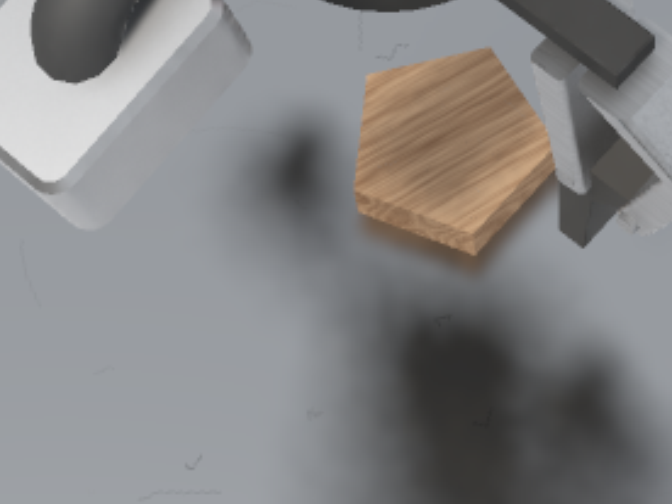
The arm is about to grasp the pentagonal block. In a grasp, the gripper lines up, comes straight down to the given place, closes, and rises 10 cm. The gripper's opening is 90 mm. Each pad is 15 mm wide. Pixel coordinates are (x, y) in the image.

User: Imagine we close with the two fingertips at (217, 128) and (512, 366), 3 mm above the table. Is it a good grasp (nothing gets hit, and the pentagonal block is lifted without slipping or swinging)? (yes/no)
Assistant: no
